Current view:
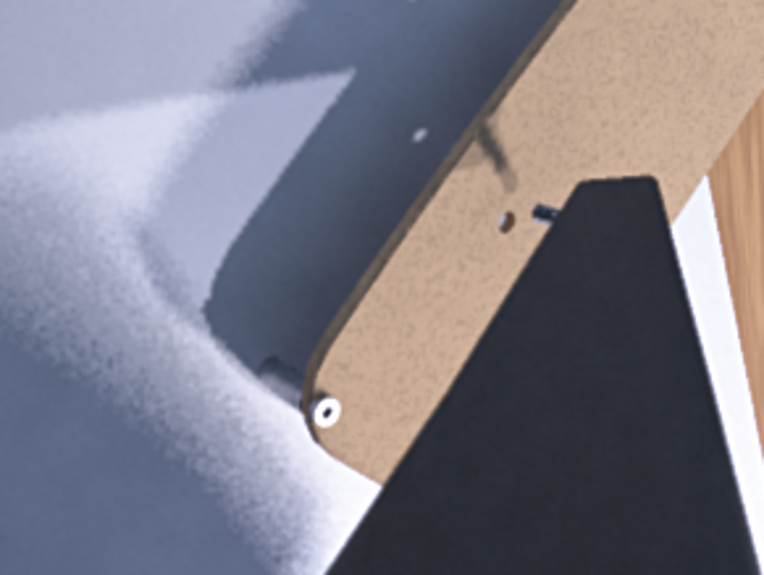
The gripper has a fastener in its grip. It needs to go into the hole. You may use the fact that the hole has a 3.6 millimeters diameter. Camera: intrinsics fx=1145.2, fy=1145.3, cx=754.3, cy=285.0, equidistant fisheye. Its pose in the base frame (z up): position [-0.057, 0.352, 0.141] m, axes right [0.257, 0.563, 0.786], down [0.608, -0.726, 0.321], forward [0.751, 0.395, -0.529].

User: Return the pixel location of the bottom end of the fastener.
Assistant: [537, 212]

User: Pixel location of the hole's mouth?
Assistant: [506, 222]

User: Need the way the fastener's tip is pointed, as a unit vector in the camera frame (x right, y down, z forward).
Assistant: [-0.77, -0.25, 0.58]

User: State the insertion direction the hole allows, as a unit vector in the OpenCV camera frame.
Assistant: [-0.79, -0.32, 0.53]

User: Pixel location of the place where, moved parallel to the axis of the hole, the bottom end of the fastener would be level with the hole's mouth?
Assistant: [520, 205]

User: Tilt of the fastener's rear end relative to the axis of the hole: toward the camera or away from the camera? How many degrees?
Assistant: Can't tell exactly from this view: probably between 29 degrees toward and 16 degrees away. I'd look again from closer, or from another side.

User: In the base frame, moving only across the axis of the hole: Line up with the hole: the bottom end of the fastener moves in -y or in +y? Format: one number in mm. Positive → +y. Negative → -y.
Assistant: -3.5

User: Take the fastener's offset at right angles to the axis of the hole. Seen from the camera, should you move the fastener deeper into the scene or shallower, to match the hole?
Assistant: Shallower

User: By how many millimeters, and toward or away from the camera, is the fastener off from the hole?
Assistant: 1.2 mm away from the camera.

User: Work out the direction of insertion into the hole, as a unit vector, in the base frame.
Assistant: [0.00, 0.00, -1.00]

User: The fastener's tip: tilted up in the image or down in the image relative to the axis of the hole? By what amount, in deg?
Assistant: Can't tell exactly from this view: somewhere between 24 degrees up and 8 degrees down. I'd look again from closer, or from another side.

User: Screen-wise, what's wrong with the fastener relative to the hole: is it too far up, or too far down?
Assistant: It's too far up on the screen.

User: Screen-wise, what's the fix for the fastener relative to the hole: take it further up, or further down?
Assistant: Take it further down on the screen.

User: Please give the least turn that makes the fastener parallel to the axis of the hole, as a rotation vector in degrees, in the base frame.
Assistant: [1, 5, 0]
